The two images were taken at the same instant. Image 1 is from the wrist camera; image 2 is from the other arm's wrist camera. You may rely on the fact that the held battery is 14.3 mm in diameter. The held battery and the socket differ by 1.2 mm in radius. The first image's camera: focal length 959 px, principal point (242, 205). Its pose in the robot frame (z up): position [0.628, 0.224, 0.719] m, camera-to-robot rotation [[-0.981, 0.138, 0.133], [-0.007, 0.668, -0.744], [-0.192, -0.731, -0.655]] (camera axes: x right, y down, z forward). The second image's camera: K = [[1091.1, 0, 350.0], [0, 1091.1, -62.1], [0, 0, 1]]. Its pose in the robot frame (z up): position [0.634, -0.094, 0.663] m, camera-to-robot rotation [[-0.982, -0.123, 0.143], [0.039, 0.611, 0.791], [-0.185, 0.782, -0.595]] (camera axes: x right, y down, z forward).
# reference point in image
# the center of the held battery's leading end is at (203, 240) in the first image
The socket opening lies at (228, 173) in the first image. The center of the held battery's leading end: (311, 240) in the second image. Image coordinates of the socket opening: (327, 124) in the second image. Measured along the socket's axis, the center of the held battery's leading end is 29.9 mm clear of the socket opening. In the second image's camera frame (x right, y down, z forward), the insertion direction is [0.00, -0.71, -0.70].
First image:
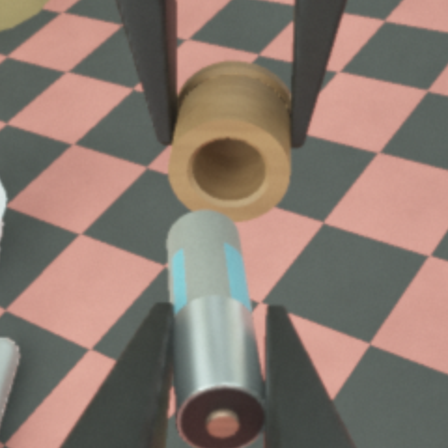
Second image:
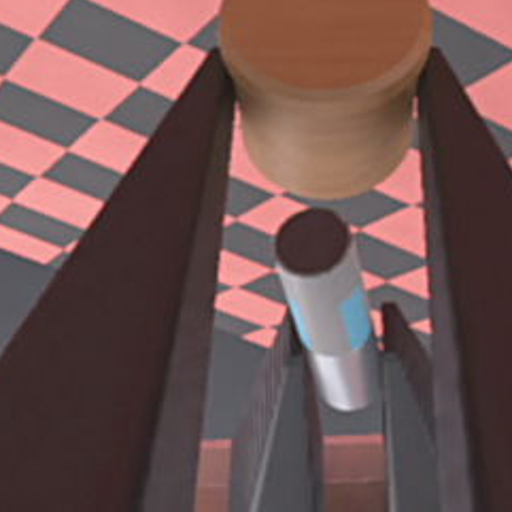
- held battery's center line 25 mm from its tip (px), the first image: (211, 318)
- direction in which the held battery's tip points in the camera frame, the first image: [-0.09, -0.52, 0.85]
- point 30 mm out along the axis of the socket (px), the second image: (330, 223)
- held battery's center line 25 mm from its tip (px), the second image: (333, 313)
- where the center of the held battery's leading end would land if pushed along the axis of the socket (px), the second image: (307, 141)
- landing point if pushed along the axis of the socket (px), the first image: (214, 159)

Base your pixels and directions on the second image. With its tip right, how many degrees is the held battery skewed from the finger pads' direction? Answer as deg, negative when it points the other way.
-6

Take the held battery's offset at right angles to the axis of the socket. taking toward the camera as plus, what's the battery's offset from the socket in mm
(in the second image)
+3.2 mm

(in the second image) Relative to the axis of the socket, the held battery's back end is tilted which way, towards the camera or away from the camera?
towards

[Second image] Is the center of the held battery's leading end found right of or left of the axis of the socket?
left

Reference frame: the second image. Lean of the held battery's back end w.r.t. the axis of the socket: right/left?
right

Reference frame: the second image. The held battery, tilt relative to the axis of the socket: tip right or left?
left
